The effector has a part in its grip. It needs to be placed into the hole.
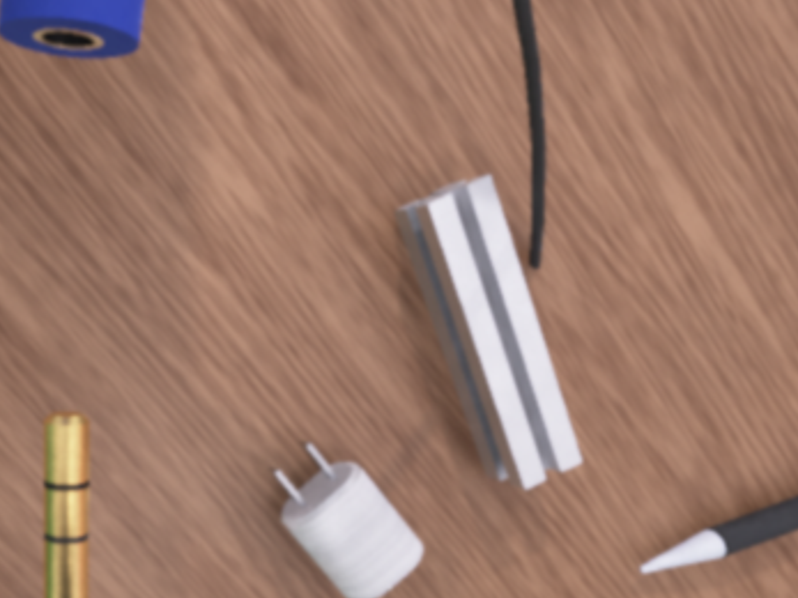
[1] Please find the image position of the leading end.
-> [66, 414]
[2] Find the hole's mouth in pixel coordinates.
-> [68, 39]
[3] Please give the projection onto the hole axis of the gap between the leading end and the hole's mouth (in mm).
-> 46.9 mm
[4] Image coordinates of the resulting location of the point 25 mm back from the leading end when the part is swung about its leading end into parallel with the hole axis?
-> [47, 586]
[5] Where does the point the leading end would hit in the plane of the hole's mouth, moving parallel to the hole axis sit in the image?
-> [106, 39]
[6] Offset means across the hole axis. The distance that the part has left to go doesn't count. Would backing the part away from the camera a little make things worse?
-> No
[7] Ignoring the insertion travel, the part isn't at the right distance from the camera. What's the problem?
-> It's too close to the camera.
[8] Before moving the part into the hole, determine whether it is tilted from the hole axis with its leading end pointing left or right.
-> left
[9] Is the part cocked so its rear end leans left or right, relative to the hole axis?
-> right
